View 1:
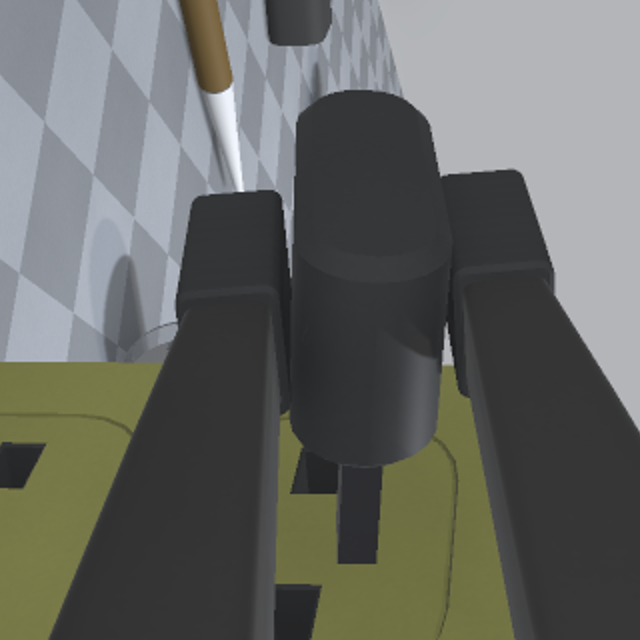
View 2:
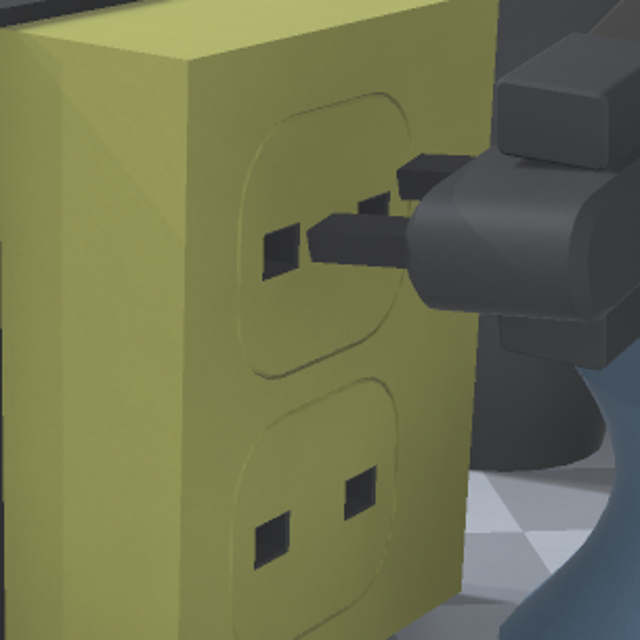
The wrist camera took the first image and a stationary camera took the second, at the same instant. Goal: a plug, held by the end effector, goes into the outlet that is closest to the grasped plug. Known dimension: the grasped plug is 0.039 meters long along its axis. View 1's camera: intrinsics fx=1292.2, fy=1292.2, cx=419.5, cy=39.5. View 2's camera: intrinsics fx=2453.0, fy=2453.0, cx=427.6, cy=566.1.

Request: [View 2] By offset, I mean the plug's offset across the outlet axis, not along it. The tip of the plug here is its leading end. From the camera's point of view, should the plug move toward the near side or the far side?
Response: Toward the far side.

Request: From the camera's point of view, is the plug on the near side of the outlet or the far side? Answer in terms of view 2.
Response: The near side.

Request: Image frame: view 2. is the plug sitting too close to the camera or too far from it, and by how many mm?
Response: too close to the camera, 4.4 mm

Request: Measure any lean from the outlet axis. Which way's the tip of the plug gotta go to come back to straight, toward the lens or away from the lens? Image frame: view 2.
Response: Toward

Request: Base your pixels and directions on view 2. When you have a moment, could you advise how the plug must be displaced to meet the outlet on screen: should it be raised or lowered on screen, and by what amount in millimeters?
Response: Lowered, 4.4 mm

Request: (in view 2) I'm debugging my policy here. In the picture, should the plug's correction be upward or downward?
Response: Downward

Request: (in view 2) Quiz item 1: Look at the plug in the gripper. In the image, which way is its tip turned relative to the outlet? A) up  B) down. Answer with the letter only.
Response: B

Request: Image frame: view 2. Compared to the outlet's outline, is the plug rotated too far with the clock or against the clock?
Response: against
